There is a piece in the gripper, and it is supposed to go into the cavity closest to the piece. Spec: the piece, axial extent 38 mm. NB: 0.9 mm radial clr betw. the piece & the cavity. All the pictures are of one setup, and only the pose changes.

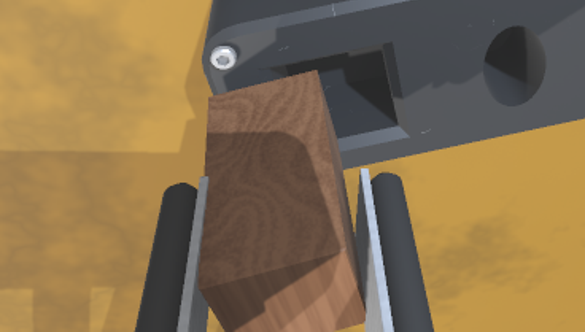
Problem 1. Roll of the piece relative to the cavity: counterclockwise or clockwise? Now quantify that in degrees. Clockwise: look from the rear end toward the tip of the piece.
counterclockwise, 0.3°

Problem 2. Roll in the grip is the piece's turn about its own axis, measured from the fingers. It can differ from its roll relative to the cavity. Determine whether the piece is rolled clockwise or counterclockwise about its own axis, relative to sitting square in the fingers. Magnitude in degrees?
counterclockwise, 13.4°

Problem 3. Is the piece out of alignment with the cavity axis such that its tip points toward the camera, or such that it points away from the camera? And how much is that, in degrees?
toward, 2.5°

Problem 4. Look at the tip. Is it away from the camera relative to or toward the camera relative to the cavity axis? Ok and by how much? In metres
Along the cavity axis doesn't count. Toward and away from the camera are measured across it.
away, 0.0008 m

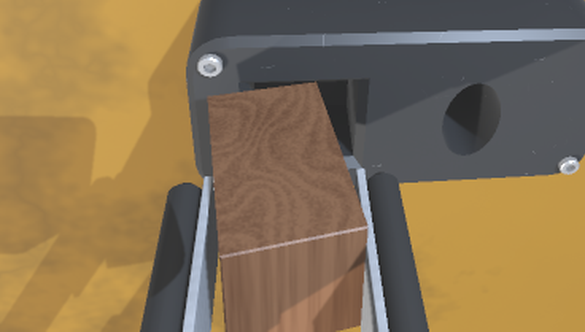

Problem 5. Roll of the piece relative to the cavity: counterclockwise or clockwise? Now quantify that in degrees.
0.0°

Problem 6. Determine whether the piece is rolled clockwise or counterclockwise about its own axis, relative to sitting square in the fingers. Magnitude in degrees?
counterclockwise, 0.5°

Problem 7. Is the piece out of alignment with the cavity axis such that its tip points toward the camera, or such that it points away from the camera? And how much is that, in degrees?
away, 6.4°

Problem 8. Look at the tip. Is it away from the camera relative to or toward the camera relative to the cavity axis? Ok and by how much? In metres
toward, 0.0046 m

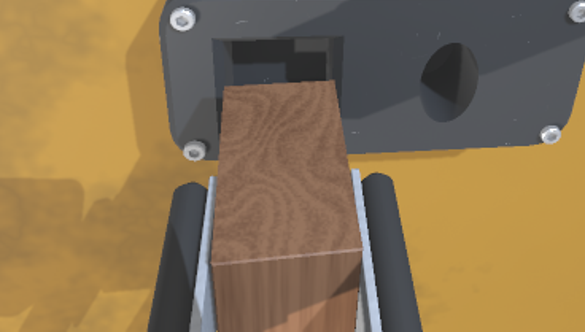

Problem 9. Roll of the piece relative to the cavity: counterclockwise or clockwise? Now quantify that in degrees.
0.0°

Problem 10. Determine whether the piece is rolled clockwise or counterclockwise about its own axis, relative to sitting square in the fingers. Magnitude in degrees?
0.0°

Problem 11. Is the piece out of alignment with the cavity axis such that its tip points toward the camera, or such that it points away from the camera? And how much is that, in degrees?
toward, 2.5°

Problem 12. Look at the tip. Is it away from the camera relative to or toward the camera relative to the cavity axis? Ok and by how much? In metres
away, 0.0020 m

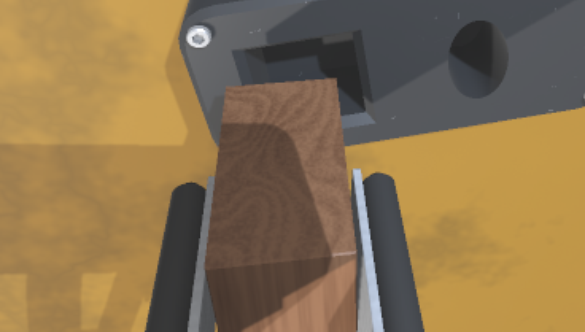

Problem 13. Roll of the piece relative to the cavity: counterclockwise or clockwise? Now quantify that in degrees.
clockwise, 7.3°

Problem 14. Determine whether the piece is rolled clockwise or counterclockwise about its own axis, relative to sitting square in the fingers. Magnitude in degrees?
counterclockwise, 3.5°

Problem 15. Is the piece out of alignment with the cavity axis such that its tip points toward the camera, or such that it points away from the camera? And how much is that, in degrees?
away, 0.2°

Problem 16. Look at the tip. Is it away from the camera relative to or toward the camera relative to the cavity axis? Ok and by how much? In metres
away, 0.0010 m

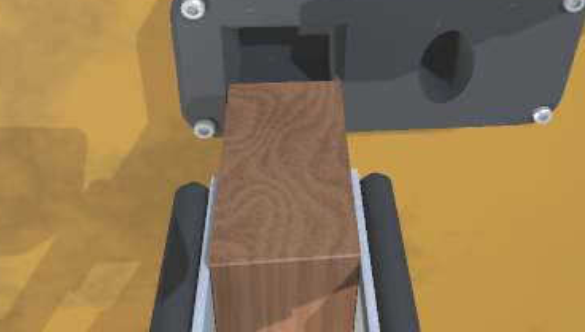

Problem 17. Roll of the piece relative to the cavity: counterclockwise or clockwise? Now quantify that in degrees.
0.0°

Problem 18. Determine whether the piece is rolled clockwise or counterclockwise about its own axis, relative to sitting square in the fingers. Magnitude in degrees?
0.0°

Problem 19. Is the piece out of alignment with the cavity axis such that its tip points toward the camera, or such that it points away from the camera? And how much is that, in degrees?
0.0°

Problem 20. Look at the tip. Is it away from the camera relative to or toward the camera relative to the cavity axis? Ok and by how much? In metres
0.0000 m
